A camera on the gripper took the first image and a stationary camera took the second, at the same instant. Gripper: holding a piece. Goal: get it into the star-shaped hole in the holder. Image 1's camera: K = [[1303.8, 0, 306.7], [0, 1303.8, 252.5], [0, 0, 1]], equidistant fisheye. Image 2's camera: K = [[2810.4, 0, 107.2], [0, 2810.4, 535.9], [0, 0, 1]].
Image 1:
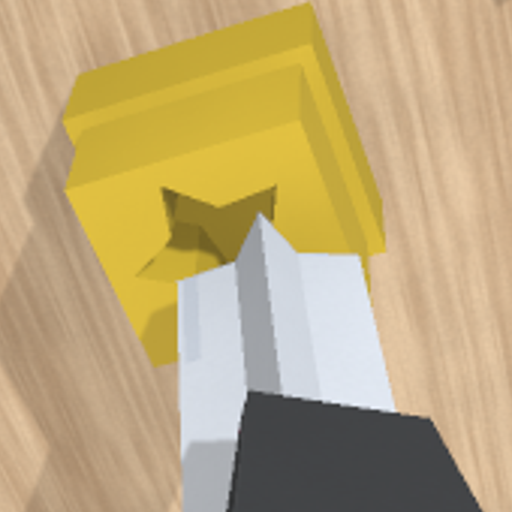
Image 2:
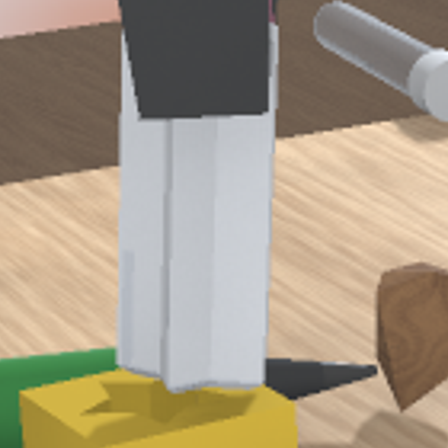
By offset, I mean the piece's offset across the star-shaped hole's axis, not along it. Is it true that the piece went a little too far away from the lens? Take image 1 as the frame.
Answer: Yes
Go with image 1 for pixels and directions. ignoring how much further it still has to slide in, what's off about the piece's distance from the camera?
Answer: it's too far
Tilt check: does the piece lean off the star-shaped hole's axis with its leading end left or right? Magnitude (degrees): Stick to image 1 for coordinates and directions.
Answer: left, 5°
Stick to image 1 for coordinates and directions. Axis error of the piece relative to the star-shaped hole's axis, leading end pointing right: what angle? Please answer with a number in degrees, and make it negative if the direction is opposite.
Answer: -5
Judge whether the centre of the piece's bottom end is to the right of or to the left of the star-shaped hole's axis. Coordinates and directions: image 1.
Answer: right
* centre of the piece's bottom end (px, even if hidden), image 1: [270, 286]
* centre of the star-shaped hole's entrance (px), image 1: [221, 252]
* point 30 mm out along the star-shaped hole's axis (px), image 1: [205, 421]
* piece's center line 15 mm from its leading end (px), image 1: [280, 364]
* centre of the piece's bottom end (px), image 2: [198, 376]
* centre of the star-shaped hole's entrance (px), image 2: [154, 397]
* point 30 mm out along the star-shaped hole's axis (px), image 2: [138, 183]
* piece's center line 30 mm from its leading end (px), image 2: [204, 157]
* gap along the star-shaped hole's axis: 3.2 mm
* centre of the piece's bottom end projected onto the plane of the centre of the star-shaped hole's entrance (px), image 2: [199, 399]
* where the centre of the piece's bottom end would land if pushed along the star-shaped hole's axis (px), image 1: [271, 271]
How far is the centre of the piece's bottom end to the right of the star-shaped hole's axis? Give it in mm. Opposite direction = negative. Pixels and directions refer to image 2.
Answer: 6.1
